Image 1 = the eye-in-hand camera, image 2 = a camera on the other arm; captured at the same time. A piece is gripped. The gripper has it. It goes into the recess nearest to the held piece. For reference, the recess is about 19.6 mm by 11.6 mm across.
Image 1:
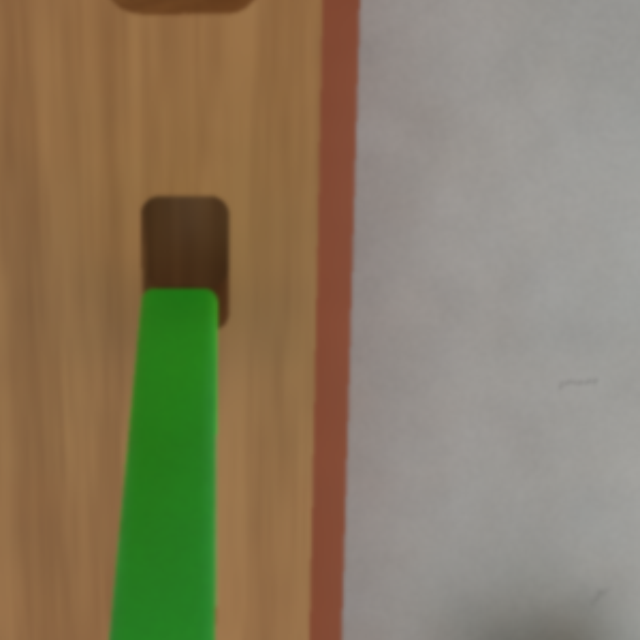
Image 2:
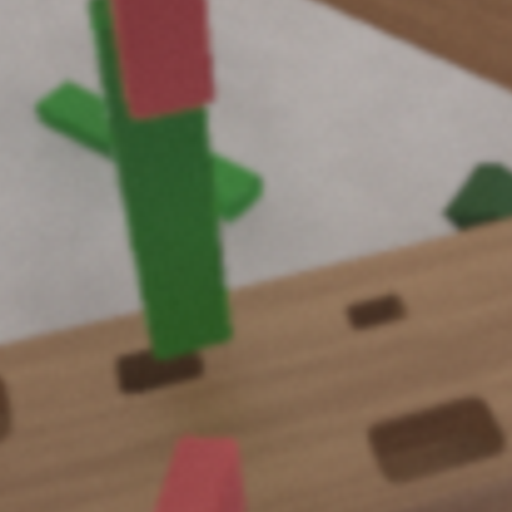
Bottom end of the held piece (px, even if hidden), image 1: x=179, y=348
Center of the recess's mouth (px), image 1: x=185, y=264
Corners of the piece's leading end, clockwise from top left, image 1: x=148, y=292, x=209, y=292, x=210, y=402, x=150, y=402
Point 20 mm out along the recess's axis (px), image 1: x=182, y=331
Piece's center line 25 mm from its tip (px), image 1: x=175, y=444
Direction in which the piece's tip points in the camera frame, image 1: [0.00, -0.38, 0.92]
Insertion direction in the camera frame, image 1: [0.00, -0.38, 0.92]
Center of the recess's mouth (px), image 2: x=158, y=366
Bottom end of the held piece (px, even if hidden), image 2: x=190, y=336
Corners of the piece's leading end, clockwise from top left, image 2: x=151, y=332, x=221, y=314, x=230, y=341, x=159, y=359
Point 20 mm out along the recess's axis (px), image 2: x=146, y=308
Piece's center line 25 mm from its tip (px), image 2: x=177, y=258
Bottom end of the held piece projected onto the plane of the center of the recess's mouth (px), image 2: x=194, y=360
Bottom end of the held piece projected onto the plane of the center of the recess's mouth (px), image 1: x=180, y=319
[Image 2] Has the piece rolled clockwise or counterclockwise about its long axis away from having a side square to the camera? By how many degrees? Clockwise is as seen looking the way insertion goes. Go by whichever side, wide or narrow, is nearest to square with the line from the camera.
Counterclockwise, 6°
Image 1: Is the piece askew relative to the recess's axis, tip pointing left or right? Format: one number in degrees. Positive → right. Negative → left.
0
